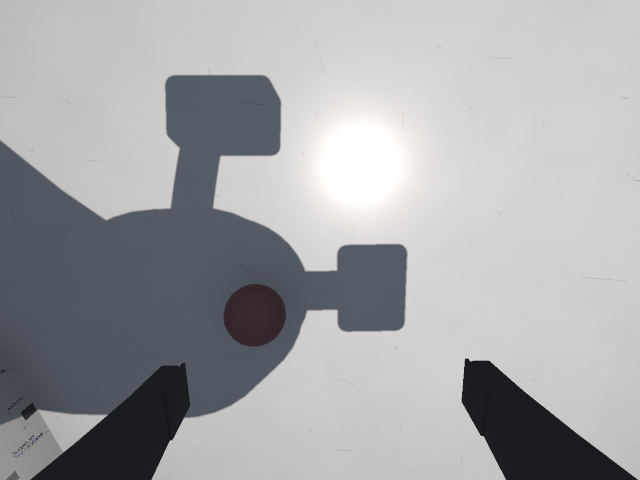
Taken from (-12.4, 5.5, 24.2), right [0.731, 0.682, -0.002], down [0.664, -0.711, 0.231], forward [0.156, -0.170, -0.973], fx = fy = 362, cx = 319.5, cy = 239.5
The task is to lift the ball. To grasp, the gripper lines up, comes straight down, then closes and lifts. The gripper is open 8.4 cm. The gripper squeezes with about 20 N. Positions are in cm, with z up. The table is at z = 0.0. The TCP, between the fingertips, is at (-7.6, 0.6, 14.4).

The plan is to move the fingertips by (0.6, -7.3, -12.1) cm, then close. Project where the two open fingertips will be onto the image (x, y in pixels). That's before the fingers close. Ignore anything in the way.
(191, 348) and (317, 346)

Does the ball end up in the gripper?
No.
